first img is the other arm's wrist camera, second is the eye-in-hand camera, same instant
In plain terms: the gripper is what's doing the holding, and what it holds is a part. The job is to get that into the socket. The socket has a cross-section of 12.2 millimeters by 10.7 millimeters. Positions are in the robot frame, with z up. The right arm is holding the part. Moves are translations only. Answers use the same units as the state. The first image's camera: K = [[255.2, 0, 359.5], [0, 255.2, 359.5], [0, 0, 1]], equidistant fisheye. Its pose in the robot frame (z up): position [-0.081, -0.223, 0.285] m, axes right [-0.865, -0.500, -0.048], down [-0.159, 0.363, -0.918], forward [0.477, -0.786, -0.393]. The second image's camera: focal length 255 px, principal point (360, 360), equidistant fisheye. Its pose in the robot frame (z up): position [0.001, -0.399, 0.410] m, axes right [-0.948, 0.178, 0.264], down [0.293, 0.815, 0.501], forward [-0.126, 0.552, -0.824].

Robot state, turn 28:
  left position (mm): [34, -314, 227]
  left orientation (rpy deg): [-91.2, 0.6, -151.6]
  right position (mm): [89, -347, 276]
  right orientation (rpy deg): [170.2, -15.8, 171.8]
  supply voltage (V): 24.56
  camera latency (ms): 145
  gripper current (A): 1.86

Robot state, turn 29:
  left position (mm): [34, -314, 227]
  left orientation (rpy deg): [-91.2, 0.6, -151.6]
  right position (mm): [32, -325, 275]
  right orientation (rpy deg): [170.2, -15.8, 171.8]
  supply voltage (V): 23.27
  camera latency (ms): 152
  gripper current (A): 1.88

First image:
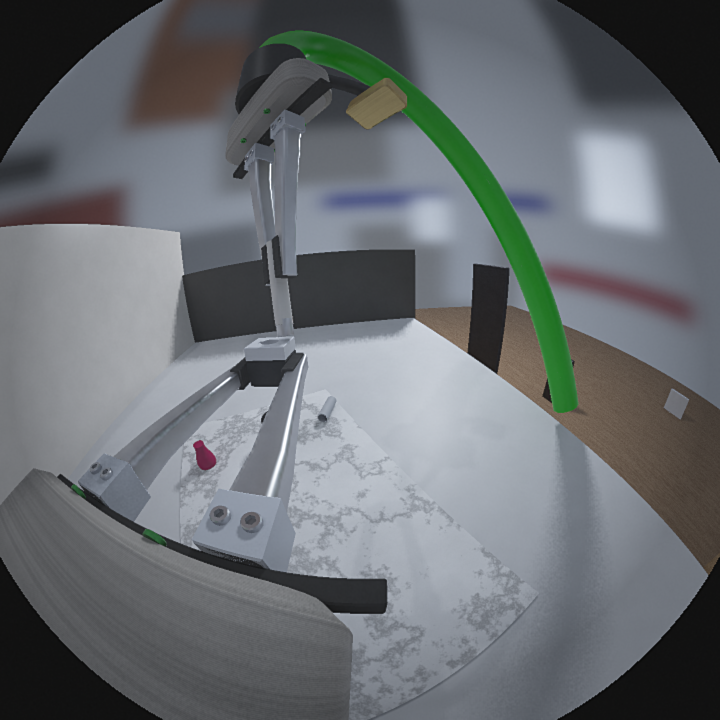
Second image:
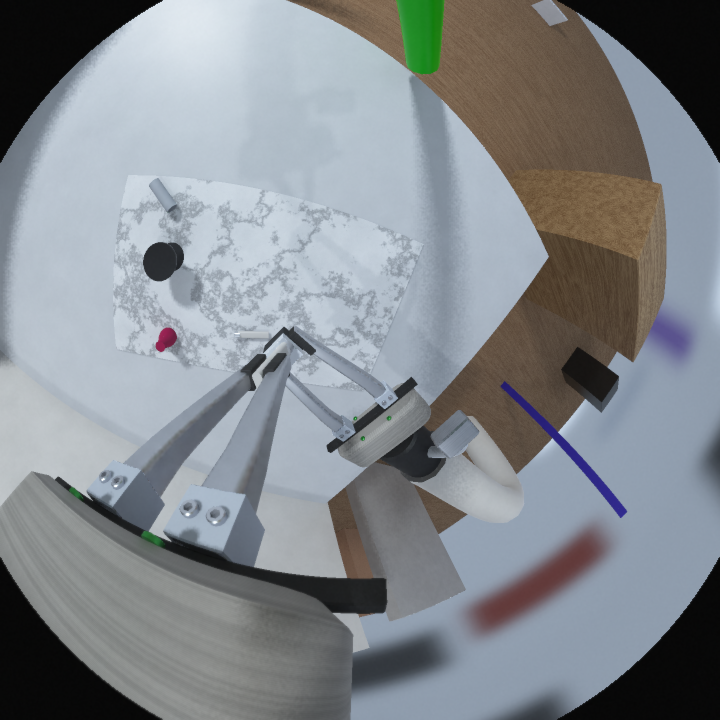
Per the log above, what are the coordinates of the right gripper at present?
[32, -325, 275]
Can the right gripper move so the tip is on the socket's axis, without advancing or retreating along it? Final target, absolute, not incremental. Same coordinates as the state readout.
[39, -318, 275]
